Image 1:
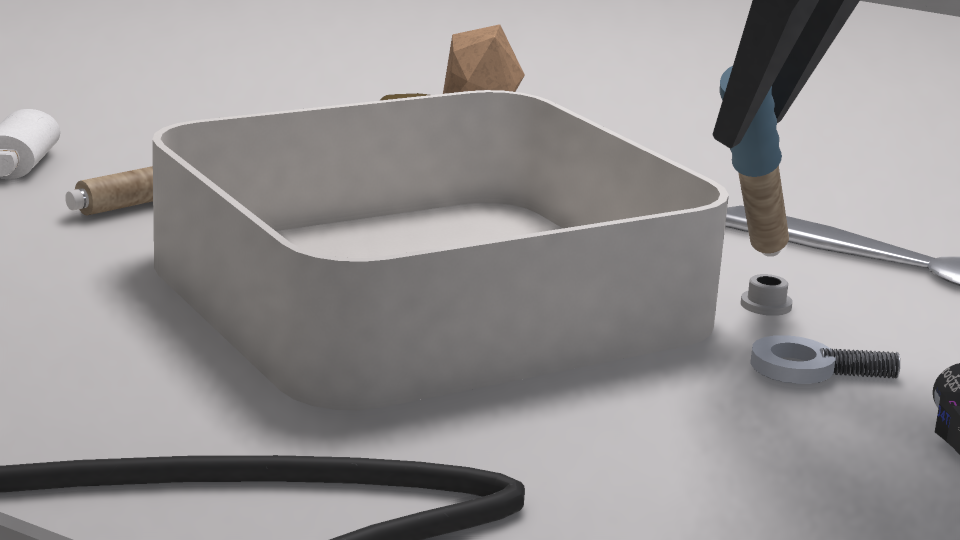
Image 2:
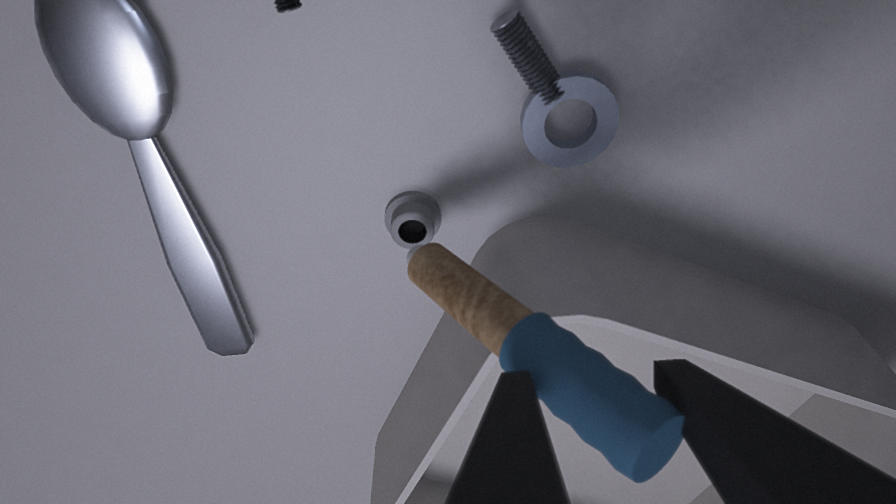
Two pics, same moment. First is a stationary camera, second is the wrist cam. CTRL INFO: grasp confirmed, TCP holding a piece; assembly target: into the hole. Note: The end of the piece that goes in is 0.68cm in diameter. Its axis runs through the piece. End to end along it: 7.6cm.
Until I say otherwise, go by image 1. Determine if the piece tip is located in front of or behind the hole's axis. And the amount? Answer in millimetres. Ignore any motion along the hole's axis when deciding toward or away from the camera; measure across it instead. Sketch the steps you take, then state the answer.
Image 1: leading end at [771, 248], hole at [769, 280]
Image 2: leading end at [417, 255], hole at [412, 231]
Let g be the gap along the axis, d the offset away from image 1's camera, and s the offset to the right in image 1
s ≈ -0.6 mm
In image 1 it looks 10.1 mm out along the axis: 0.93 g + 0.36 d = 10.1
In image 2 it looks 1.4 mm across the axis (right is positive): -0.87 d - 0.5 s = 1.4
Solving: g = 11.3 mm, d = -1.3 mm
Answer: 1.3 mm in front
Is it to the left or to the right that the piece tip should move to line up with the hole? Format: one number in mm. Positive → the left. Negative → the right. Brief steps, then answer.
Leading end at [771, 248], hole at [769, 280]
Gap along the axis ≈ 11.3 mm
Pushed straight in, it lands at [767, 281]
Its miss has a component of 1.9 px to the left
Scale that way ≈ 3.19 px/mm
Offset = 1.9 / 3.19 = 0.6 mm
Answer: -0.6
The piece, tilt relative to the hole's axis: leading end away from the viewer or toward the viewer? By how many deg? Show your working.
If it were straight, the piece would be seen about 70° from end-on
It's seen about 39° from end-on
Its tail end leans 70 - 39 = 31° toward the viewer, so its leading end points away from the viewer
Answer: 31 deg away
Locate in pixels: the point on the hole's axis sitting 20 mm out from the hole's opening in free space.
[776, 221]
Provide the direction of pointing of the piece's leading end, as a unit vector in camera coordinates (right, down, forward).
[0.23, 0.62, 0.75]
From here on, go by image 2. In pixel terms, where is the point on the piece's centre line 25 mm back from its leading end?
[474, 301]
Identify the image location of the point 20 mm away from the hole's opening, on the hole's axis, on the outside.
[410, 276]
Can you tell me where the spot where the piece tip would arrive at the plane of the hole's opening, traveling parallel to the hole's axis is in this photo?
[417, 231]
